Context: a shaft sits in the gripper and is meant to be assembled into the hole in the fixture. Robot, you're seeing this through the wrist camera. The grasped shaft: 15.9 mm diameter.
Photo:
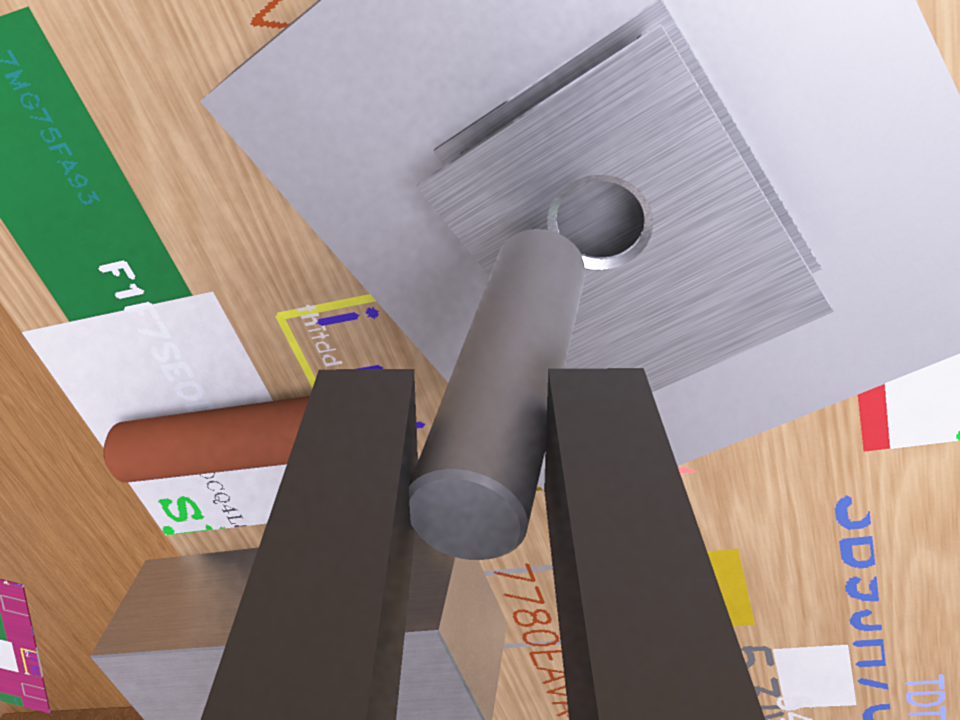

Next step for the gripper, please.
Swing the shaft's rear end 3° right, pivoting on its tip. Move the shaft 9 mm right and 4 mm closer to the camera. Then push it straight in.
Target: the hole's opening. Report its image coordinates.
[599, 223]
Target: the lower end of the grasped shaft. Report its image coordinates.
[541, 266]
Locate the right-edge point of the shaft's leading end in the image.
[581, 273]
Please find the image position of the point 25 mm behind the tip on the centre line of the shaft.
[516, 348]
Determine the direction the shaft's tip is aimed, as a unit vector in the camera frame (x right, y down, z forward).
[0.21, -0.59, 0.78]
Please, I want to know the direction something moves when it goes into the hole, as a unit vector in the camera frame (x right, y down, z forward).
[0.15, -0.59, 0.79]
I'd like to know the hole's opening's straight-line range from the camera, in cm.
17.0 cm
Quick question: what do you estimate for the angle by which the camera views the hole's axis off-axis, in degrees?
28
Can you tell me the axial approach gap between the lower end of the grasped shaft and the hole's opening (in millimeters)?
11
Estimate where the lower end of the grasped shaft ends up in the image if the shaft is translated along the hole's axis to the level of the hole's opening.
[547, 235]
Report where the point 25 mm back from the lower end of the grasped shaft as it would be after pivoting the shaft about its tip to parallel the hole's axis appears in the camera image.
[525, 348]
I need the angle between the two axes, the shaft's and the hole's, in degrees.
3
